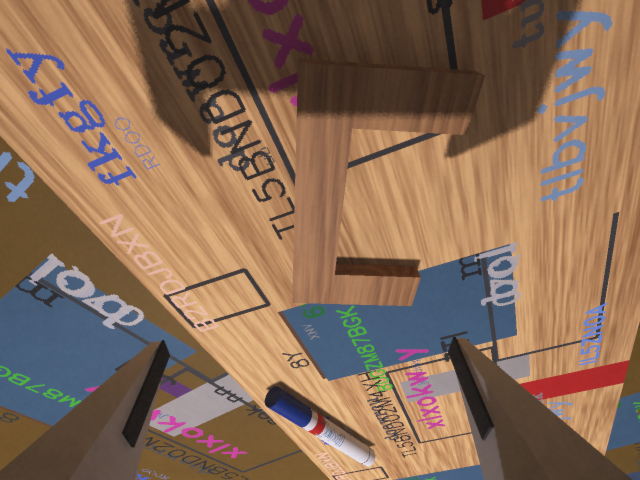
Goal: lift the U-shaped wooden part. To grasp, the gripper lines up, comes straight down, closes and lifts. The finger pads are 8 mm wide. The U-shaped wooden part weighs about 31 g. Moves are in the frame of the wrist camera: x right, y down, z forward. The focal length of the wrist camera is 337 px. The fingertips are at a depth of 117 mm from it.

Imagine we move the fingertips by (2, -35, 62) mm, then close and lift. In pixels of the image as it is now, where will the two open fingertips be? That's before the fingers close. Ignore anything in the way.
(224, 244) and (409, 243)

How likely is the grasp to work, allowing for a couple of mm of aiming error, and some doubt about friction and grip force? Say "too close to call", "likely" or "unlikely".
likely

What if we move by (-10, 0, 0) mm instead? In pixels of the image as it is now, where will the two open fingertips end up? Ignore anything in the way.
(138, 347) and (421, 344)

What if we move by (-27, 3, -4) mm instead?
(81, 360) and (375, 356)

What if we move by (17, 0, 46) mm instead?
(247, 316) and (449, 314)

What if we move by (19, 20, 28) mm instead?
(241, 374) and (469, 370)

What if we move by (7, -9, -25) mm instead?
(153, 342) and (510, 338)

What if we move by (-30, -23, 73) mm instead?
(172, 265) and (347, 264)

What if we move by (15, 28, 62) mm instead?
(250, 362) and (434, 360)

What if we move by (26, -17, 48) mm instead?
(266, 280) and (465, 279)
